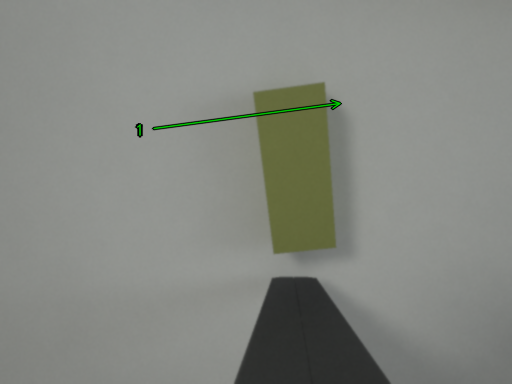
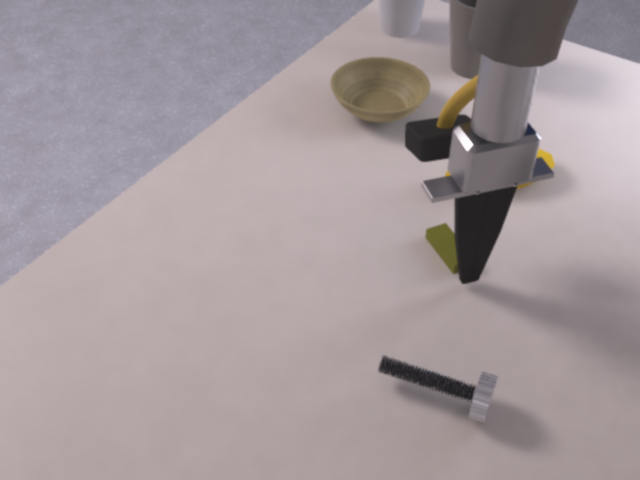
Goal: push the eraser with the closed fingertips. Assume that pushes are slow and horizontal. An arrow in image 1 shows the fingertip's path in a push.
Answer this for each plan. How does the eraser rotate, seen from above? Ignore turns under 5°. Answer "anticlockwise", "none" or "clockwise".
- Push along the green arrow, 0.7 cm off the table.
clockwise
